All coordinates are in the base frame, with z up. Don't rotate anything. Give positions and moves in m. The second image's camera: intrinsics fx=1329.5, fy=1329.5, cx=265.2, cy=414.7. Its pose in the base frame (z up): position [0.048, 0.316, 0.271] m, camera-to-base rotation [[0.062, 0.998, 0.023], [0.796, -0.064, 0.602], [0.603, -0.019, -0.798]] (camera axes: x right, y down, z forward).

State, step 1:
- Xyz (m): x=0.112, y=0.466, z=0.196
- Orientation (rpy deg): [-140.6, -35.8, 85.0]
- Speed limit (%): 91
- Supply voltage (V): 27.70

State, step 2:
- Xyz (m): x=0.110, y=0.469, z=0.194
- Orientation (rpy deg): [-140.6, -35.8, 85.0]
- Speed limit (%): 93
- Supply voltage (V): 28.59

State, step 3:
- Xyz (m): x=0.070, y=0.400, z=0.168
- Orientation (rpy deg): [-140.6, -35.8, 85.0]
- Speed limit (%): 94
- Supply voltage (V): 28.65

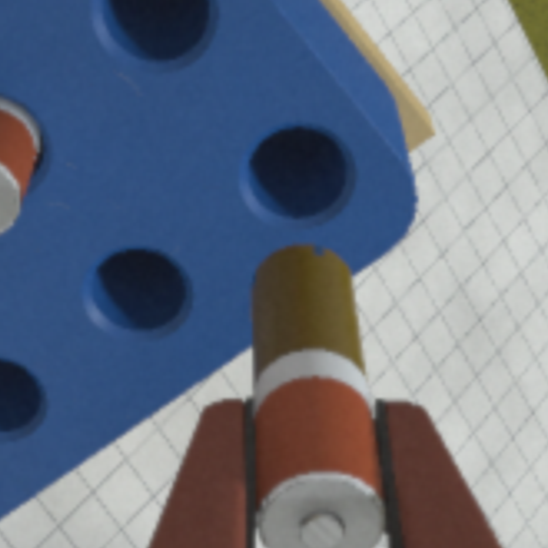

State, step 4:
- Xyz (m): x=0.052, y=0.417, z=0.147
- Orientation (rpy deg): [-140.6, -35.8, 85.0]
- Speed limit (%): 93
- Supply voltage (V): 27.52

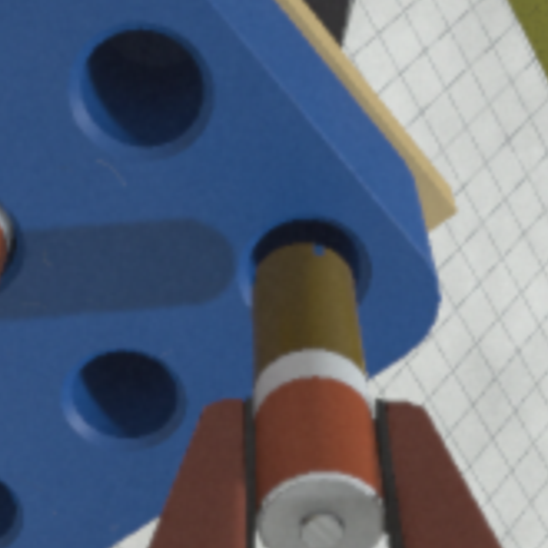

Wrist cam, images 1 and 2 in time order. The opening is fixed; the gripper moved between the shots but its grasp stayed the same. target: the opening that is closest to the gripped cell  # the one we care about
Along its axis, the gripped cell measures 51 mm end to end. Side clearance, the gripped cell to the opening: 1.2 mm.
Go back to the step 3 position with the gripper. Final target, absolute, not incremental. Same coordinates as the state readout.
x=0.070, y=0.400, z=0.168
